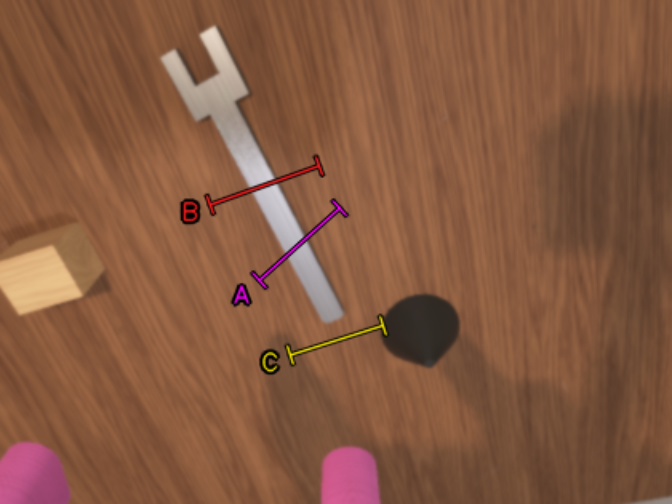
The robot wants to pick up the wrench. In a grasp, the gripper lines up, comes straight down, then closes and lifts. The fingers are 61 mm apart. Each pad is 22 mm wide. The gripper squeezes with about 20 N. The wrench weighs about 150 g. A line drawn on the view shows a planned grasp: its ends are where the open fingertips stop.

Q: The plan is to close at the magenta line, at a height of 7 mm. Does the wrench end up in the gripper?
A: No
